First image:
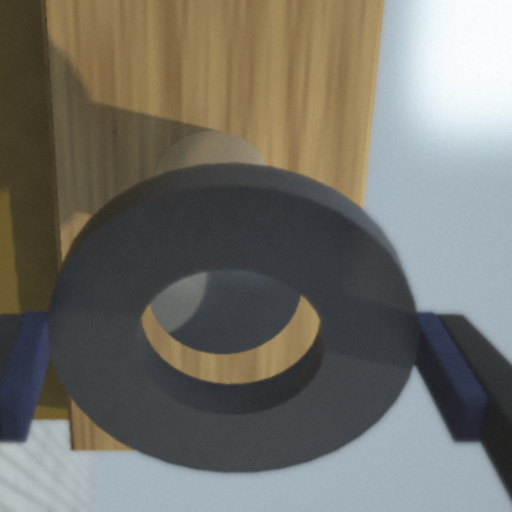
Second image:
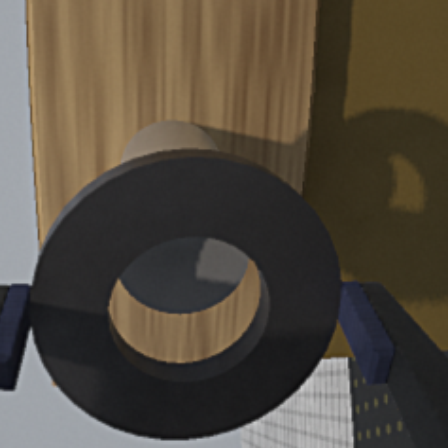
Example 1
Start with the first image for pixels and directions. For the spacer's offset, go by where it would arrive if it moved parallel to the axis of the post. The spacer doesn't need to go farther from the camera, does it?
Yes, it does.
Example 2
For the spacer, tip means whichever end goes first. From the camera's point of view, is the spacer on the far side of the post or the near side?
The near side
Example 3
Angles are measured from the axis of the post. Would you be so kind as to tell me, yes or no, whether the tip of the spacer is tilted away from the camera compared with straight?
No
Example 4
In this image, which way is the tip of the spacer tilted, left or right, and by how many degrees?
Right, 5 degrees
